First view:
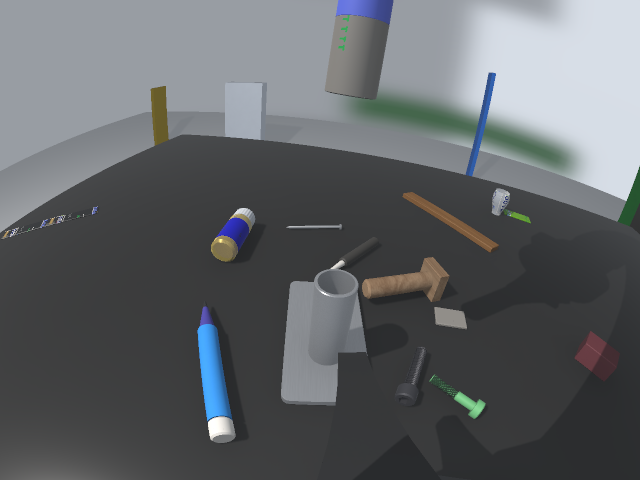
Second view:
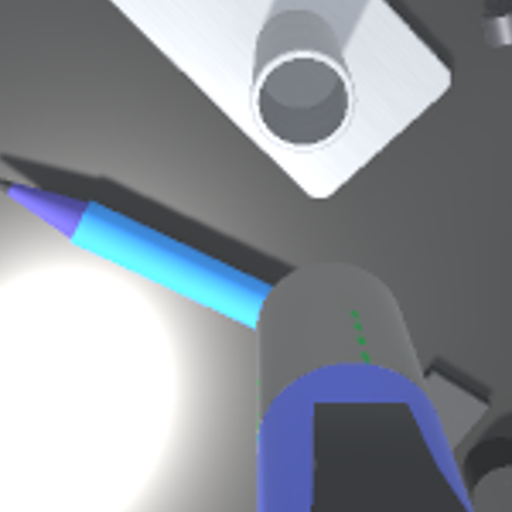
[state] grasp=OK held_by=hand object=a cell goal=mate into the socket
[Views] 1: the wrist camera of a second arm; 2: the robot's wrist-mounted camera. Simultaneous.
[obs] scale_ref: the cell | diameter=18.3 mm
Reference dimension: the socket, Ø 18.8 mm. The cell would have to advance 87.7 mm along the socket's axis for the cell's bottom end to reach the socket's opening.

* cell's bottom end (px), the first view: (350, 95)
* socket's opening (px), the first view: (336, 281)
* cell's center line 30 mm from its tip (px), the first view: (363, 14)
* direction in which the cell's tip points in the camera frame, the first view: [-0.14, 0.84, 0.53]
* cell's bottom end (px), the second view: (328, 329)
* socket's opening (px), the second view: (303, 101)
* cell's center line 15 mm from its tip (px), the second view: (339, 387)
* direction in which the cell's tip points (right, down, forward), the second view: [-0.02, -0.26, 0.96]
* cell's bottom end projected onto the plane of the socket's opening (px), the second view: (306, 137)
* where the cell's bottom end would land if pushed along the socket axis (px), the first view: (327, 289)
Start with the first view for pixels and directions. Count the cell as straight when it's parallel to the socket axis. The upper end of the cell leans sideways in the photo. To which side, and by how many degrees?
Right, 3°
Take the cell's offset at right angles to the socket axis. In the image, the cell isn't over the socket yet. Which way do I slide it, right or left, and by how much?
Right, 4.0 mm
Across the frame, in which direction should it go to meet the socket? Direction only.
right
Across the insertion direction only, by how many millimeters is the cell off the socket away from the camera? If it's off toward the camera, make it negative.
-6.5 mm
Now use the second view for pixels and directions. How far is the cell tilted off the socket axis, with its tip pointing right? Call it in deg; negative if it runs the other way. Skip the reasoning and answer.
-2
